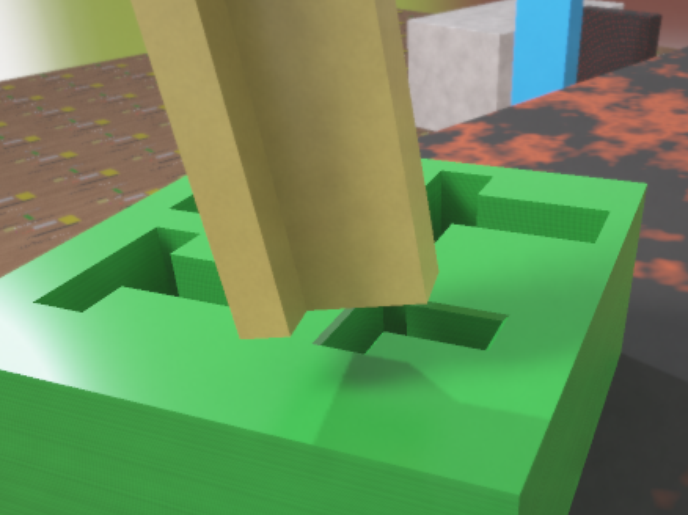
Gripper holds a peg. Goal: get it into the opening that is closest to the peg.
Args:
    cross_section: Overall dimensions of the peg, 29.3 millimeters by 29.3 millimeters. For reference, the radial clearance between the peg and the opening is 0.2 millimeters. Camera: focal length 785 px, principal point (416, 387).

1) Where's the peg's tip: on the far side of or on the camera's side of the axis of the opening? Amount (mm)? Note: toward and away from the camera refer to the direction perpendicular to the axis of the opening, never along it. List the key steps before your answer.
Leading end at (349, 292), opening at (421, 318)
Gap along the axis ≈ 13.4 mm
Pushed straight in, it lands at (354, 358)
Its miss has a component of 37.8 px towards the camera
Scale that way ≈ 2.72 px/mm
Offset = 37.8 / 2.72 = 13.9 mm
So: camera's side, 13.9 mm
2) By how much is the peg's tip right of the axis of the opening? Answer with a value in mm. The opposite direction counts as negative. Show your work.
Leading end at (349, 292), opening at (421, 318)
Gap along the axis ≈ 13.4 mm
Pushed straight in, it lands at (354, 358)
Its miss has a component of 68.3 px left
Scale that way ≈ 5.31 px/mm
Offset = 68.3 / 5.31 = 12.9 mm
So: -12.9
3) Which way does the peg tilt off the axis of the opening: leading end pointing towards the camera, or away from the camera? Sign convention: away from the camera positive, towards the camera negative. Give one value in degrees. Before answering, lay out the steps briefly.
If it were straight, the peg would be seen about 63° from end-on
It's seen about 66° from end-on
Its top leans 66 - 63 = 3° away from the camera, so its leading end points towards the camera
So: -3
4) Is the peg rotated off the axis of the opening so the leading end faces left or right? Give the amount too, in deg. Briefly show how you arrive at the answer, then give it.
Leading end at (349, 292)
30 mm back along its center line: (308, 114)
If it were straight, that would be at (337, 113)
The difference has a component of 29.1 px left
At about 6.68 px/mm, that's 29.1 / 6.68 = 4.4 mm
Its top leans asin(4.4 / 30) = 8° that way, so its leading end points right
So: right, 8 degrees
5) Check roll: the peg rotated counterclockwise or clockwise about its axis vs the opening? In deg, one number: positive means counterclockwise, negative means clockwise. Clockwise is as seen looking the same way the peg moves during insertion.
11
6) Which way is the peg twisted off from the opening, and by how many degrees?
Counterclockwise, 11°
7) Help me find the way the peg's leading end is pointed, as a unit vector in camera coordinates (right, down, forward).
[0.16, 0.84, 0.52]
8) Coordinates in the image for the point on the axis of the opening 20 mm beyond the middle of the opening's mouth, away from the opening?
(420, 222)
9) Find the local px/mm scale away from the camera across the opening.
2.5
